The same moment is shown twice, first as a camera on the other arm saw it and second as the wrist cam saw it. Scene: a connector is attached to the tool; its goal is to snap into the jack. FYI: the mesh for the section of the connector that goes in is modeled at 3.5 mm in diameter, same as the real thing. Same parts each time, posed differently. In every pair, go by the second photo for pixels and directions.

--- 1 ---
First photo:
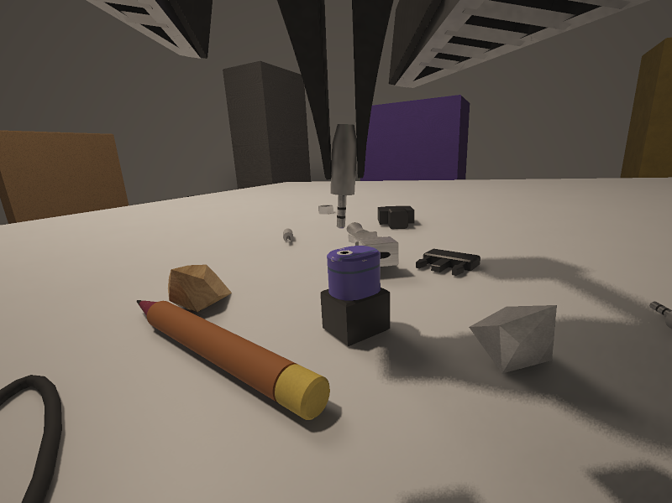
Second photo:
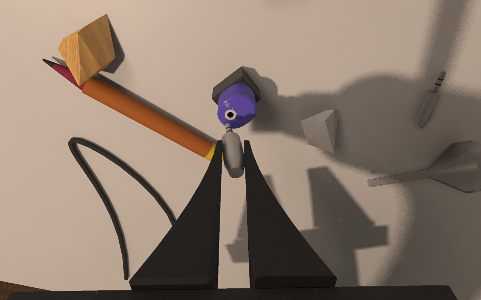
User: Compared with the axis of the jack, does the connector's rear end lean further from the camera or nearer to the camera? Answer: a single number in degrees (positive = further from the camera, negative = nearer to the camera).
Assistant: 2.2
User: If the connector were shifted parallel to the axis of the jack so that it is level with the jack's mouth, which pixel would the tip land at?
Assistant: x=228, y=116

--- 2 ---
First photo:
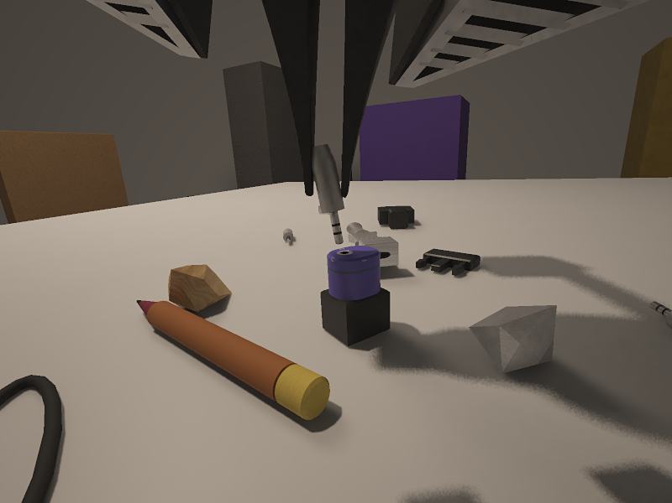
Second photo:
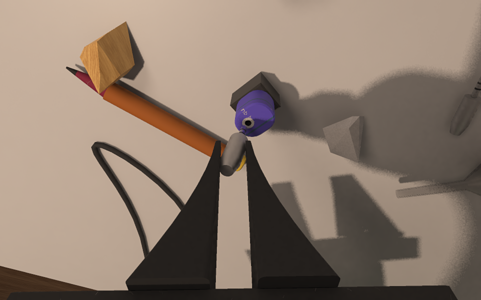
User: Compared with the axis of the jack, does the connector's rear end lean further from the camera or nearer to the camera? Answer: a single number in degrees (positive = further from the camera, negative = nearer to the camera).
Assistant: -1.1
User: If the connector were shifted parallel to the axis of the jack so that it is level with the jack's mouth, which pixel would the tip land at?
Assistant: x=244, y=123
